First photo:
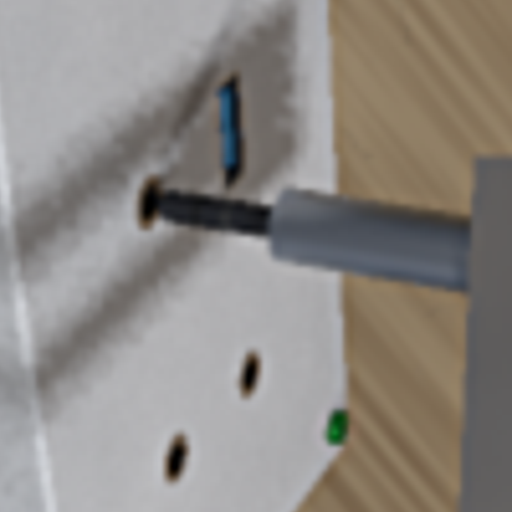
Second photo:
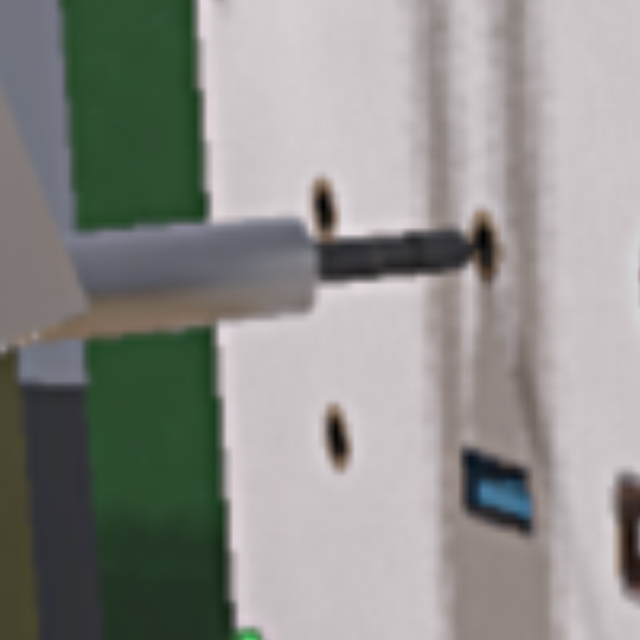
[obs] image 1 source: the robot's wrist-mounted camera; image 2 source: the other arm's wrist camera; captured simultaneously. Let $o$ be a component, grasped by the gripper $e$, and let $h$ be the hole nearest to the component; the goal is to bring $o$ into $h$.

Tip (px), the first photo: [162, 204]
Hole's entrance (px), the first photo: [149, 203]
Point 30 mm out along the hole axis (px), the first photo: [415, 245]
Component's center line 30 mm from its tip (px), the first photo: [431, 248]
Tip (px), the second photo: [466, 248]
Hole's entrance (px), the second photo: [484, 246]
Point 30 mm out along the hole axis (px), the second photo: [119, 280]
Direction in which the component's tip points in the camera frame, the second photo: [0.87, -0.14, 0.48]
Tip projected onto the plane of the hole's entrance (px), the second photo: [484, 247]
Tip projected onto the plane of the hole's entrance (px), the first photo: [149, 202]

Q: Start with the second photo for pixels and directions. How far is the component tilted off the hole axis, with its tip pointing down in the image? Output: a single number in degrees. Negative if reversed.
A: -0.2

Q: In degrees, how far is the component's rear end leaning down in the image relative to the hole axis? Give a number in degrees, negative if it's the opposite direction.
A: 0.2

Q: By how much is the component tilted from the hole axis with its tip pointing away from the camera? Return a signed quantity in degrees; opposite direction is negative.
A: -0.4
